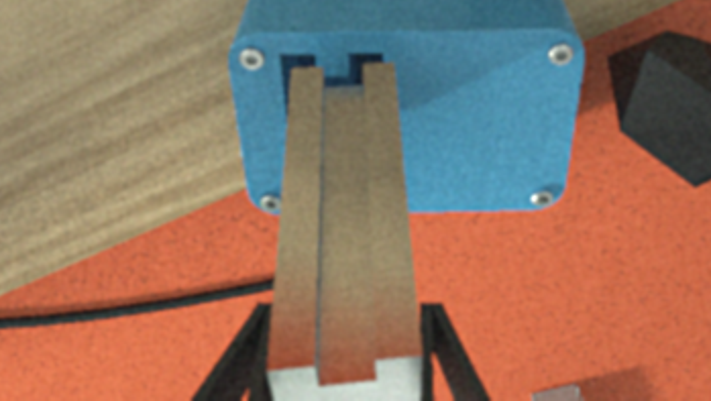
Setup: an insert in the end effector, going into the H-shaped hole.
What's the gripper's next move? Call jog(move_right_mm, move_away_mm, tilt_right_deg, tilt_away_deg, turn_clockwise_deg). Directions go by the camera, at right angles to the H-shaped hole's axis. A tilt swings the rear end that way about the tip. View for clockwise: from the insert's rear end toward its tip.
jog(-2.5, 2.4, -5, -7, 0)
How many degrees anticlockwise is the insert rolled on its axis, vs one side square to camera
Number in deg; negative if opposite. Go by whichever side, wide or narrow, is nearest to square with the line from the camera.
2
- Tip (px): (345, 99)
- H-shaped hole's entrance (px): (334, 93)
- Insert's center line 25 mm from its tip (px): (346, 214)
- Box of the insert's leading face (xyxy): [292, 63, 394, 133]
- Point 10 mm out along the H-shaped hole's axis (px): (329, 128)
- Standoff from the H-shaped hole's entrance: 4.3 mm
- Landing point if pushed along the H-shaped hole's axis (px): (346, 85)
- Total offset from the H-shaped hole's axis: 3.5 mm
